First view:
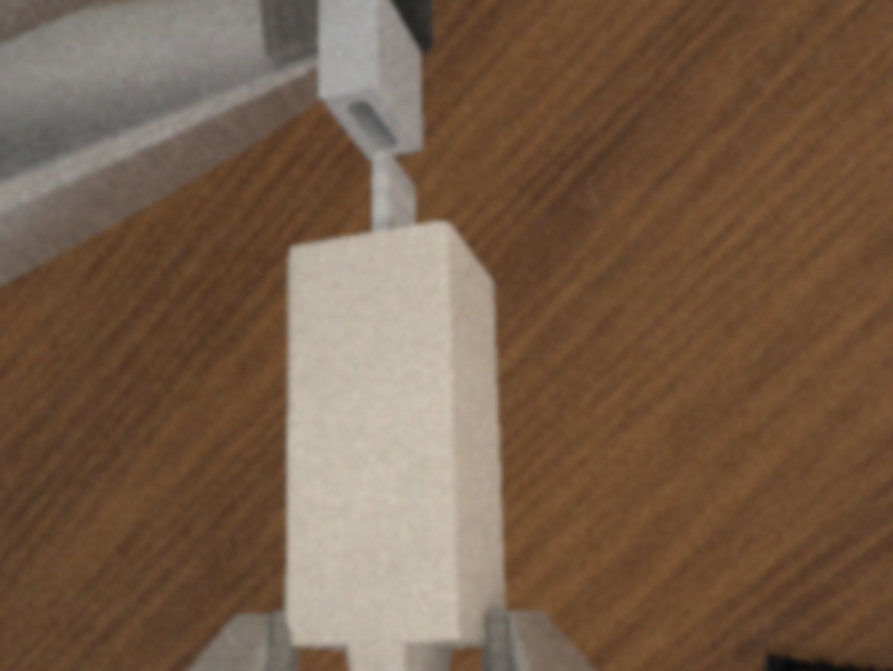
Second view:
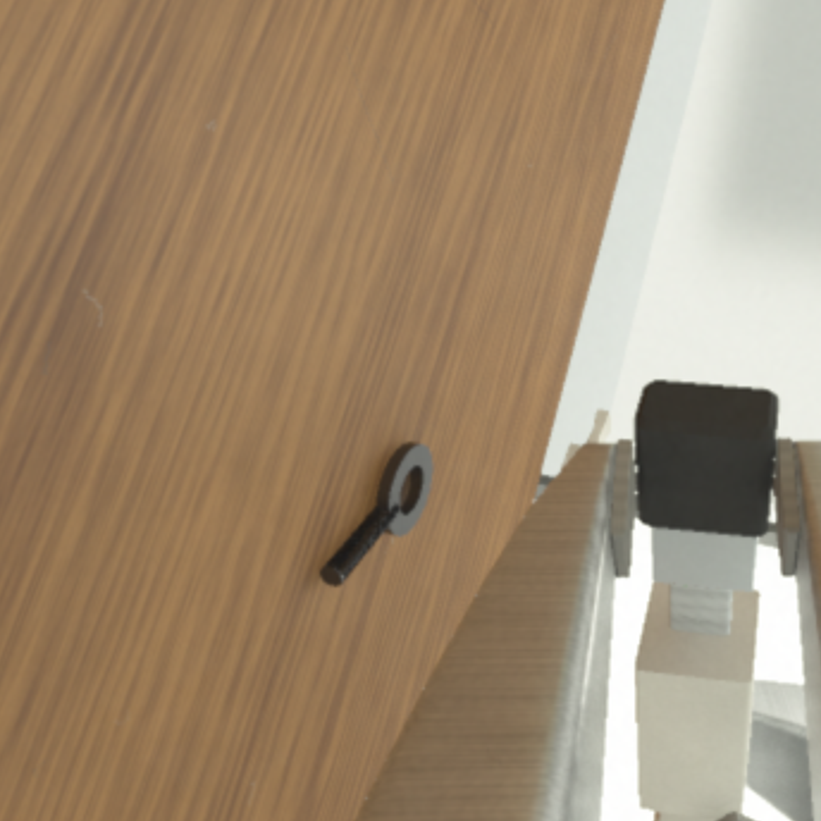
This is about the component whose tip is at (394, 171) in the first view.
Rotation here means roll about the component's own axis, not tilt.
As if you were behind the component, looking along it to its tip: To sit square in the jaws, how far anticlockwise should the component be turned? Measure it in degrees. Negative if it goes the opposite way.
-21.0

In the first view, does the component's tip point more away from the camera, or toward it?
away

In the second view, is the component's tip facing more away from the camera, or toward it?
toward

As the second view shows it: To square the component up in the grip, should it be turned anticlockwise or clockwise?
anticlockwise

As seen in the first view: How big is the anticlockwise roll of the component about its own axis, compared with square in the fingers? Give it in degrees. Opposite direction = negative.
21.0
